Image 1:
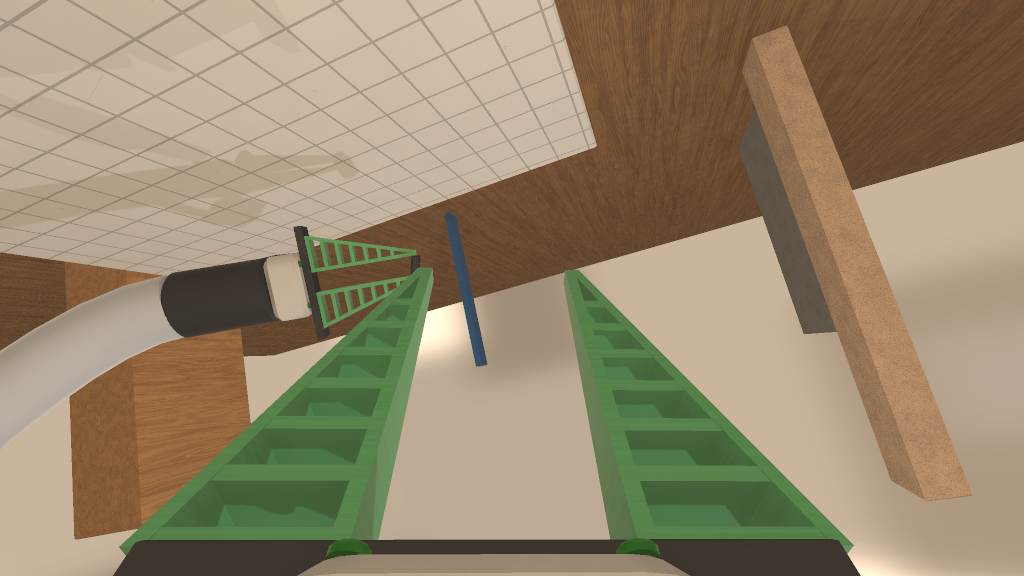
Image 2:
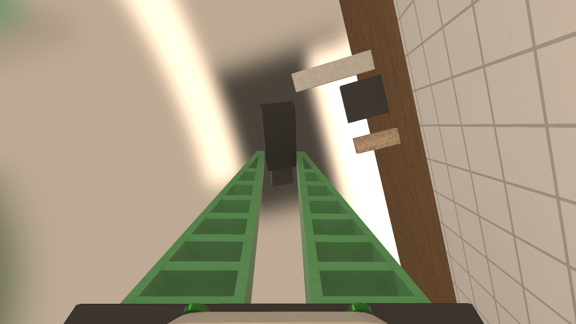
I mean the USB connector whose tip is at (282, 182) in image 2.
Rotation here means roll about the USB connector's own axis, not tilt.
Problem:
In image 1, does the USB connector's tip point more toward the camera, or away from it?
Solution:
Toward
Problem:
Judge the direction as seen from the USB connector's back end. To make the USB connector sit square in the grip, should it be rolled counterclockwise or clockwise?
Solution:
Clockwise
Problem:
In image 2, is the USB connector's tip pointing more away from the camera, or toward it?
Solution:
Away
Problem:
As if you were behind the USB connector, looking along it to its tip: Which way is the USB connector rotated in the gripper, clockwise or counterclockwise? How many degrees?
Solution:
Counterclockwise, 13 deg
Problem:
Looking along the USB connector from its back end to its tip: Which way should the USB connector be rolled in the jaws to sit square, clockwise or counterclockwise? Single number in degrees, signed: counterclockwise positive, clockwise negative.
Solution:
-13
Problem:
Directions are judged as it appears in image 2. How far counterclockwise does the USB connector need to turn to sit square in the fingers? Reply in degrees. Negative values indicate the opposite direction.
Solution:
-13
